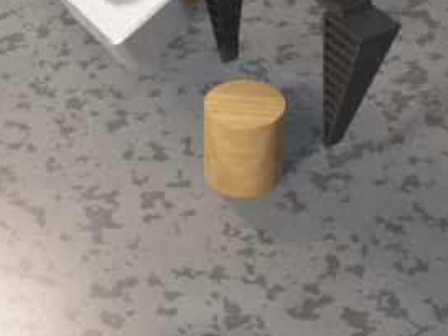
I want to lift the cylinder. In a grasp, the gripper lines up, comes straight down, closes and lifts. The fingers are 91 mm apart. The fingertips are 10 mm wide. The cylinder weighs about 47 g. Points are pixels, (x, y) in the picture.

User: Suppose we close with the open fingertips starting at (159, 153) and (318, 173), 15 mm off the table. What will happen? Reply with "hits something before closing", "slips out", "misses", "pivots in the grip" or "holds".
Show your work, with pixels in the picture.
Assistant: Way in: clear.
The fingers overlap it by 35 mm from their tips.
Width at the pads: 42 mm
Once gripped, the pads press on it about 15° from head-on.
Weight: about 47 g
Center of mass: (243, 138), 10 mm horizontally from the middle of where it's gripped
The pads can hold that.
Answer: holds
